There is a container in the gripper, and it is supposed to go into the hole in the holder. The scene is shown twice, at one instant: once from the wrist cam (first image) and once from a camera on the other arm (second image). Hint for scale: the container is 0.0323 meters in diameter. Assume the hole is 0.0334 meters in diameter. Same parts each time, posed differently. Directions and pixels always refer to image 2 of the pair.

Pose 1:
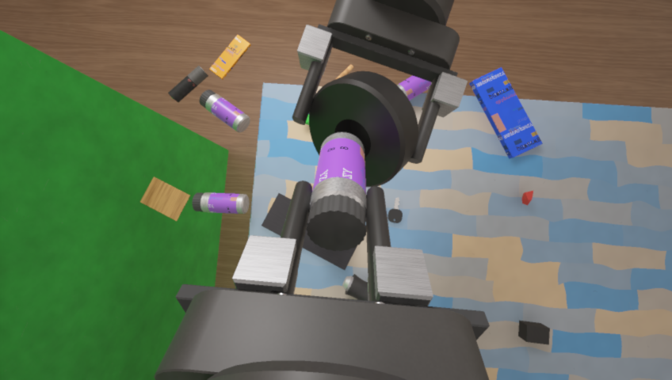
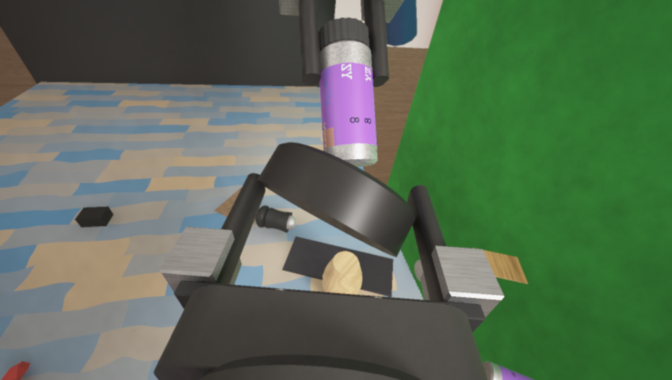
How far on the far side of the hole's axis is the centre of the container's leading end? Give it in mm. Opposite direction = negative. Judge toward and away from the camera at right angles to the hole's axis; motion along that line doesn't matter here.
3.8
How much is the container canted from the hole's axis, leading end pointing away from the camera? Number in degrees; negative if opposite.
9
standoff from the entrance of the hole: 11.5 mm

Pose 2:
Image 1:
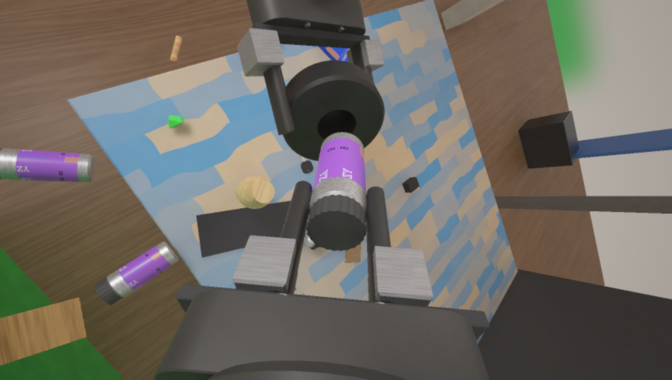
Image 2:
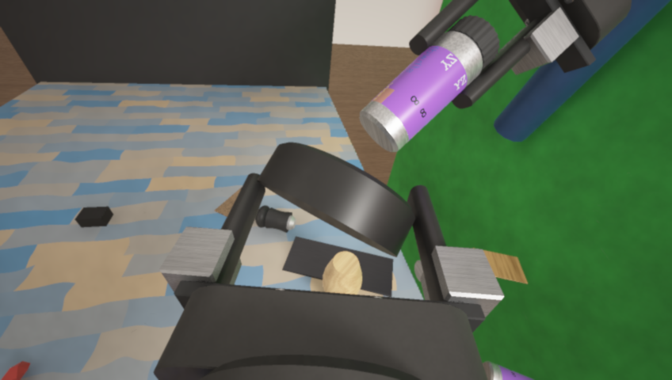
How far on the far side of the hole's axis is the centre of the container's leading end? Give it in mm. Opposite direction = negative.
-3.4
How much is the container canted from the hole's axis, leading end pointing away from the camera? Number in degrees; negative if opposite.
9
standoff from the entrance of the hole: 33.7 mm

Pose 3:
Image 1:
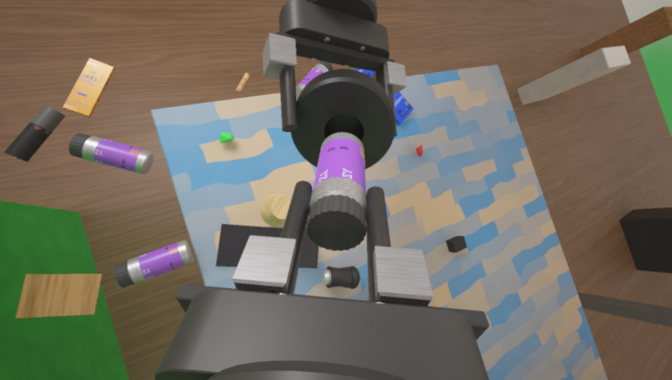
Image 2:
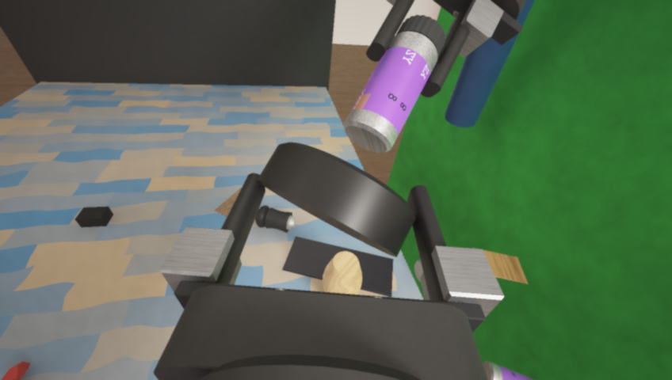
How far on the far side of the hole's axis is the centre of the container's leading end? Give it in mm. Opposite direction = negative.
0.0
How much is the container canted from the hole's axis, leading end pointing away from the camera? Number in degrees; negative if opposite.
0
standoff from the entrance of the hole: 28.8 mm

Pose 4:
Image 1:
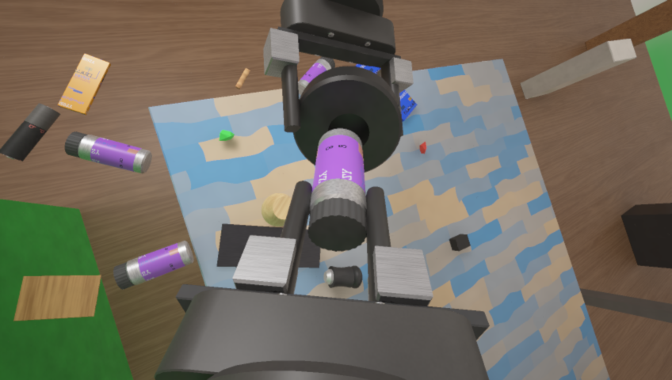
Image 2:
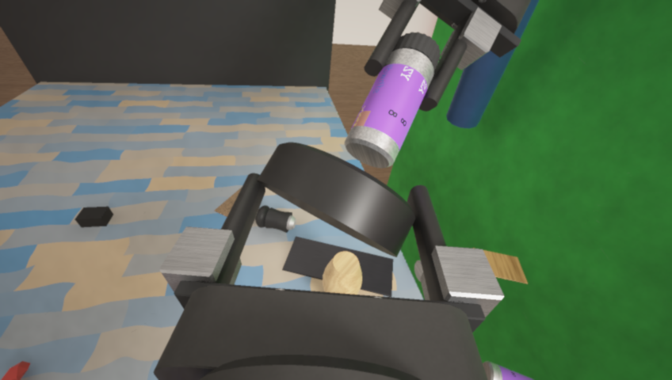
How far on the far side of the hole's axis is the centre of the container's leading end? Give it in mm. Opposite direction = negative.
1.3
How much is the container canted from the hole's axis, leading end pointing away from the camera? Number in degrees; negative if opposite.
-2
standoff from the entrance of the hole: 20.8 mm
